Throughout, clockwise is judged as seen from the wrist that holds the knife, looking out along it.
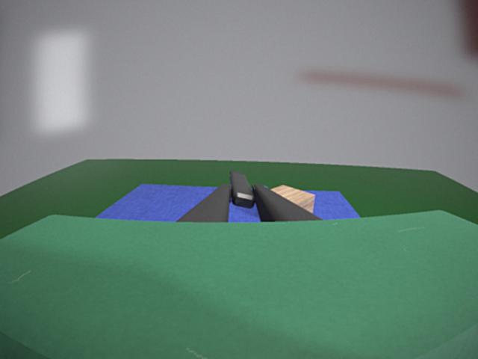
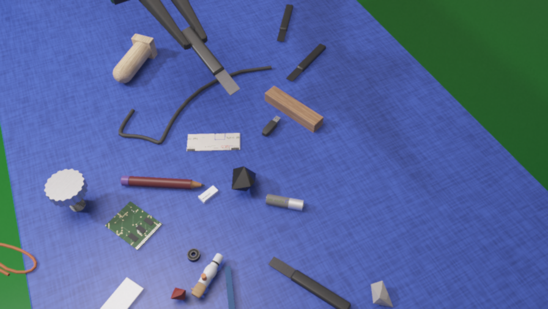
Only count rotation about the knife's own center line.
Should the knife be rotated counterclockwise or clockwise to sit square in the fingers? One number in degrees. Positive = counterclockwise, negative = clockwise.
14
